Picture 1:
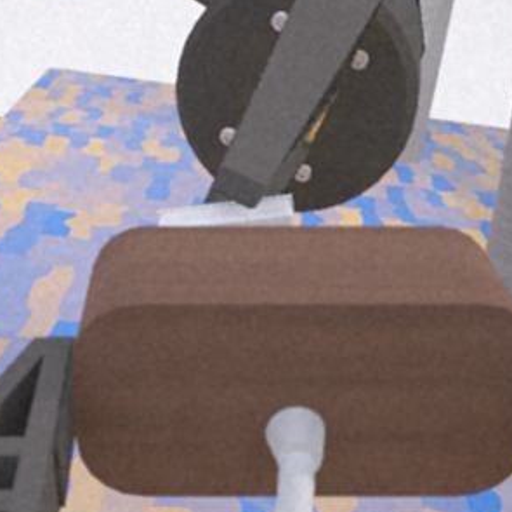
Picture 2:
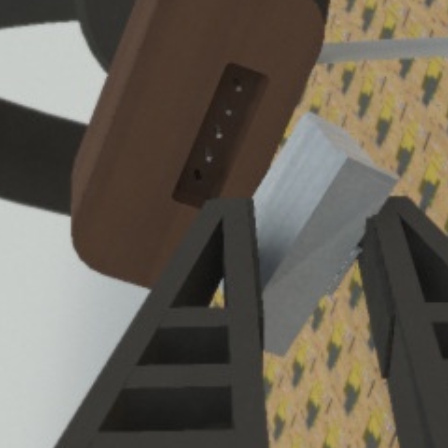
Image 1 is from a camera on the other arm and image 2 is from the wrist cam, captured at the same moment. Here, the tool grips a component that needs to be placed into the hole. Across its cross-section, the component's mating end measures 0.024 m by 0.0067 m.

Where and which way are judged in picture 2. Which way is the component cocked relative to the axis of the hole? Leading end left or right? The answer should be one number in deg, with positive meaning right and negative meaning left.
-5
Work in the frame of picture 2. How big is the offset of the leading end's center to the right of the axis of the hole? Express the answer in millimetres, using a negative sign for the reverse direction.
4.8
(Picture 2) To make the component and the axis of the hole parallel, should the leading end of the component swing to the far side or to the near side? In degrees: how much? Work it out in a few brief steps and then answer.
Leading end at [277, 199]
10 mm back along its center line: [300, 238]
If it were straight, that would be at [290, 233]
The difference has a component of 8.2 px to the far side
At about 7.59 px/mm, that's 8.2 / 7.59 = 1.1 mm
Its back end leans asin(1.1 / 10) = 6° that way, so its leading end points to the near side
=> Far side, 6°
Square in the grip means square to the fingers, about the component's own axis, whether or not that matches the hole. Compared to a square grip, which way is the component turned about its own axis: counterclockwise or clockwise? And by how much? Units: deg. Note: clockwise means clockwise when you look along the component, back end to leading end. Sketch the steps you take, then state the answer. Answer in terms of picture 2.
Across its leading end, its midline runs from [230, 276] to [327, 119]
Square in the fingers, that would run from [276, 281] to [279, 111]
So it's rolled about 31° clockwise
=> Clockwise, 31°
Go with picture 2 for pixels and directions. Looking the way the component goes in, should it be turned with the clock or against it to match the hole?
Against it
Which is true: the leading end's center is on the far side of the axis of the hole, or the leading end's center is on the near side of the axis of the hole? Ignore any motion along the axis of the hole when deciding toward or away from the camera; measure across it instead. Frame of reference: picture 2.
Near side
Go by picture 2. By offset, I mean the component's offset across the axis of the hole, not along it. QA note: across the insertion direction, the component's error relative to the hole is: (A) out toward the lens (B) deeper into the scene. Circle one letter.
A
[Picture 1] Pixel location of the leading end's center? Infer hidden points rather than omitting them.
[226, 240]
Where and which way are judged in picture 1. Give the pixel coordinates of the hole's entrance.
[280, 338]
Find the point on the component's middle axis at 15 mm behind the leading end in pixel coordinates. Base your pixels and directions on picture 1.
[226, 221]
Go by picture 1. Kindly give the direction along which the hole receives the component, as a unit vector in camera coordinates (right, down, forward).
[0.00, 0.45, -0.89]
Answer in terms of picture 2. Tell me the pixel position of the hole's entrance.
[219, 139]
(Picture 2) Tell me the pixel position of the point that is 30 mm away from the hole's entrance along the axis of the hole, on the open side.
[244, 216]
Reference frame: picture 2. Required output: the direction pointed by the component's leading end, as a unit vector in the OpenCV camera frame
[-0.23, -0.45, 0.87]
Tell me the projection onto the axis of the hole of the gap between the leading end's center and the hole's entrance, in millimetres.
39.3 mm
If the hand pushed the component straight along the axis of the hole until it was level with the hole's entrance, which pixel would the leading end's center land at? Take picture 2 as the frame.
[238, 100]
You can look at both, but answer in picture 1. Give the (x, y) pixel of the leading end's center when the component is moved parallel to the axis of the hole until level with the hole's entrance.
[232, 340]
